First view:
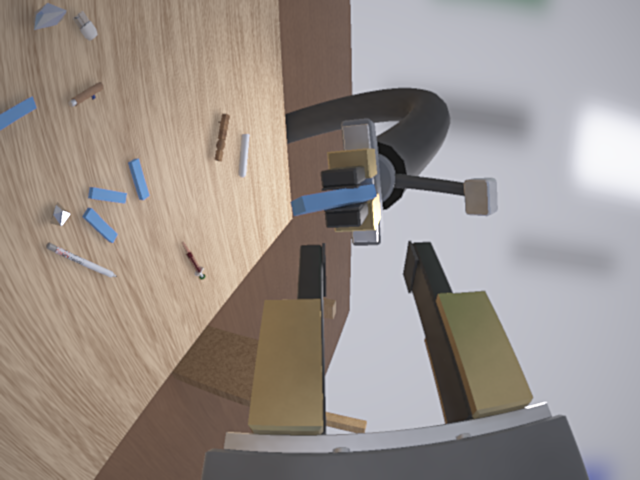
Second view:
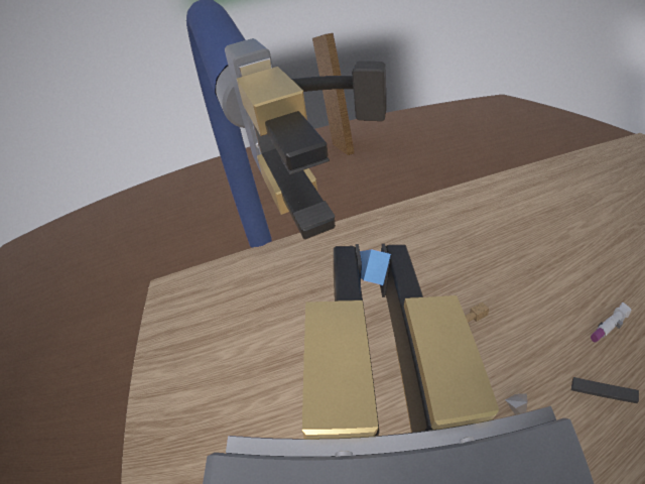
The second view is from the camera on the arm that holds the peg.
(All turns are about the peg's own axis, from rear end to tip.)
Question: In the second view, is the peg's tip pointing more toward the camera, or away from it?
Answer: Away
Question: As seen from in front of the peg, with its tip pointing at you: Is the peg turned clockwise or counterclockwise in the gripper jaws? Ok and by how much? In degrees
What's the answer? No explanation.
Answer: 16 deg counterclockwise
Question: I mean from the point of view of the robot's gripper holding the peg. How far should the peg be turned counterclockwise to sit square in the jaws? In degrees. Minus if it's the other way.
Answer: 16
